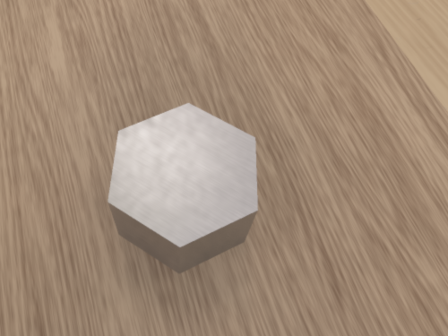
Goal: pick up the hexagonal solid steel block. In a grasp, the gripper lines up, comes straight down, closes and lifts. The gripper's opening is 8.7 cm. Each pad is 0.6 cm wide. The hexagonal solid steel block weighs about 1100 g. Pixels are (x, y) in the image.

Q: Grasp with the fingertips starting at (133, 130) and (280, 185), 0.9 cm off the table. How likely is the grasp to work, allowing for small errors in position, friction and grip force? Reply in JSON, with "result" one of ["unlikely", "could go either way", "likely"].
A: {"result": "could go either way"}
